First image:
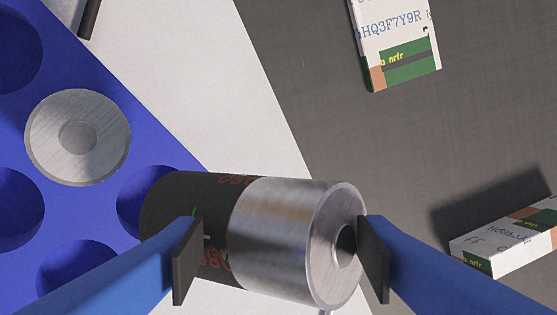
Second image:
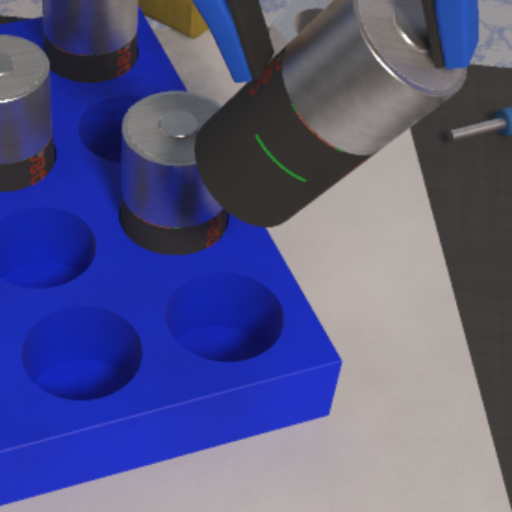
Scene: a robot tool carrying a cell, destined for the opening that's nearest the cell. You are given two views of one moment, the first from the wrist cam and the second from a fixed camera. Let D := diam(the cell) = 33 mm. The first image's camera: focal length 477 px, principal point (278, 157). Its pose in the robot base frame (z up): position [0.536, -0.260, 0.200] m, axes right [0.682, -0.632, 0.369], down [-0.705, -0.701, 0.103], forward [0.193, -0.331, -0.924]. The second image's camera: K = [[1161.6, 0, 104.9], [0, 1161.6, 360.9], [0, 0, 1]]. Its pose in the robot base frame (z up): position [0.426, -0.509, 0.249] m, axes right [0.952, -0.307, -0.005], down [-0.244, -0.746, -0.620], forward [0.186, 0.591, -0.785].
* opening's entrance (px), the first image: (158, 204)
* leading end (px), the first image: (178, 219)
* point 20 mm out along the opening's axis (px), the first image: (164, 214)
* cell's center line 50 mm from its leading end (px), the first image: (305, 239)
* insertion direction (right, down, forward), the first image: [-0.37, -0.10, 0.92]
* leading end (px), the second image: (246, 171)
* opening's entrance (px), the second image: (224, 315)
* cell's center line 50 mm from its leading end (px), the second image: (377, 59)
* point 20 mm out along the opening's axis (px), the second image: (230, 268)
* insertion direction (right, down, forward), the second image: [0.01, 0.62, 0.78]
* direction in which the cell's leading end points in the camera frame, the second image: [-0.49, 0.37, 0.79]
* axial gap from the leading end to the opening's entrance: 52.0 mm
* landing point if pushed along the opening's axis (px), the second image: (230, 303)
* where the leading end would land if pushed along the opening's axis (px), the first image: (157, 192)
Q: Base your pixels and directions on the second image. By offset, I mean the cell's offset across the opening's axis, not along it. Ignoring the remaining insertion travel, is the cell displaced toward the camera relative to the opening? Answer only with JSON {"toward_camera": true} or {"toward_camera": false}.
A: {"toward_camera": false}
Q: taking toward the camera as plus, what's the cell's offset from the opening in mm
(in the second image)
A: -4.9 mm
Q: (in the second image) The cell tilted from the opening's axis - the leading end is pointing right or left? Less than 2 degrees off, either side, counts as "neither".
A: left
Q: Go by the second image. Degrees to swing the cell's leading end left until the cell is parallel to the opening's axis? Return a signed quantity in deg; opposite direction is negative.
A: -31
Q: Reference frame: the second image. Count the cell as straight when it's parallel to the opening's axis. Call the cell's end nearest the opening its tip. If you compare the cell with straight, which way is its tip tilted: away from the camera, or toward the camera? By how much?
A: Away from the camera, 8 degrees
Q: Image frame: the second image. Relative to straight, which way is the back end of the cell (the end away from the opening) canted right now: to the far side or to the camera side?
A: Camera side
